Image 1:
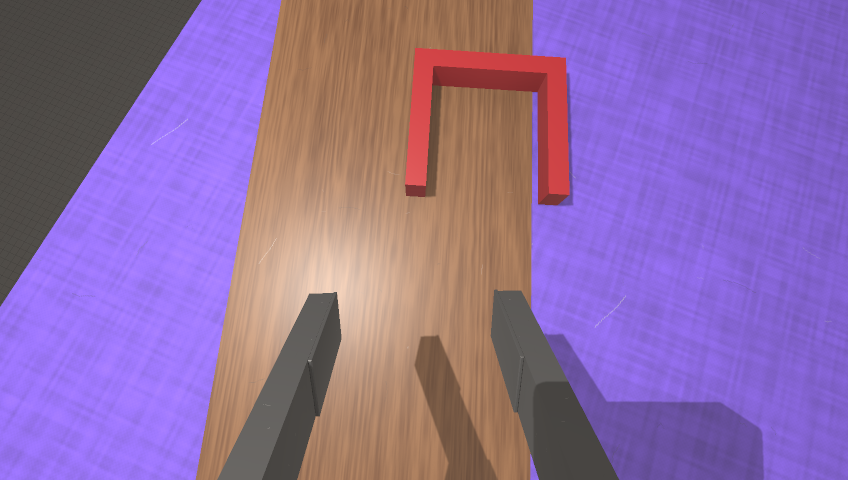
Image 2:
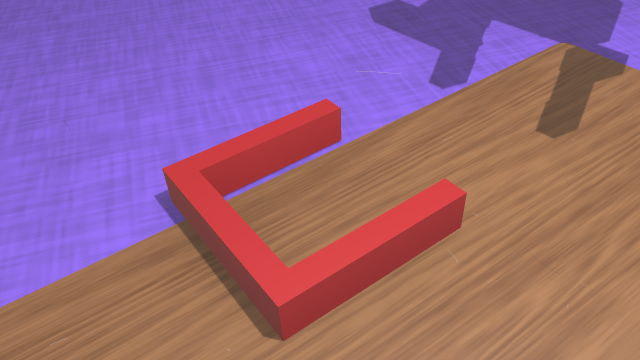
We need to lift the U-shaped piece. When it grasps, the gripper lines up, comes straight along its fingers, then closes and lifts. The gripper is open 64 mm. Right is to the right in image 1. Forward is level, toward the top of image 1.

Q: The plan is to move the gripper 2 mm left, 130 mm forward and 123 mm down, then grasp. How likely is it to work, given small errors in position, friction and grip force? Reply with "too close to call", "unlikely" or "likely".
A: likely
